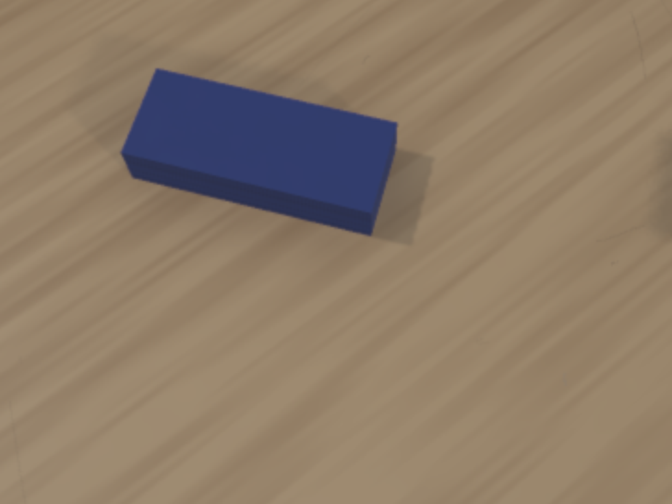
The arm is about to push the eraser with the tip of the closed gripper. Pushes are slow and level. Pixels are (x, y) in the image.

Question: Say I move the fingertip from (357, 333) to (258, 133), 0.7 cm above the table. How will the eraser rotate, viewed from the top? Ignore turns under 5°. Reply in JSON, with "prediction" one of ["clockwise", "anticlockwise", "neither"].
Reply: {"prediction": "anticlockwise"}
